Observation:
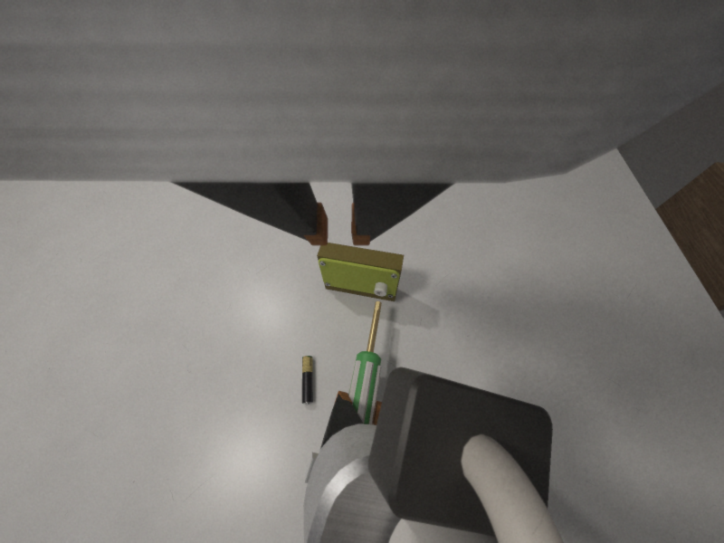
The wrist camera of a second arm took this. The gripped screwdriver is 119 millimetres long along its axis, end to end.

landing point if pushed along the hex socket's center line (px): (380, 294)
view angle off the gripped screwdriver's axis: 65°
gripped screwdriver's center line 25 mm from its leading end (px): (374, 325)
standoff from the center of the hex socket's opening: 8.6 mm
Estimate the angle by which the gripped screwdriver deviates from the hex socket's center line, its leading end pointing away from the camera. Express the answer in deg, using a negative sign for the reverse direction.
0
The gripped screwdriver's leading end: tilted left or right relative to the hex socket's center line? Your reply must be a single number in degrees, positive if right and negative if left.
-1
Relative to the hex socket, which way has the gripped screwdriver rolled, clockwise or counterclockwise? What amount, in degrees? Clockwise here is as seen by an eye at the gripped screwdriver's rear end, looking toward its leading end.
Unclear from this view: probably between 35° clockwise and 35° counterclockwise. I'd look again from closer, or from another side.
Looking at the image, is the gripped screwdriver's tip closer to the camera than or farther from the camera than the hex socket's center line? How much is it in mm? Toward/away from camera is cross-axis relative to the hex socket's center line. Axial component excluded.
Hard to tell from this view: probably between 4.0 mm closer and 6.0 mm farther. A closer look or another angle would help.
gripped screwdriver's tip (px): (378, 302)
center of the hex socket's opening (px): (380, 293)
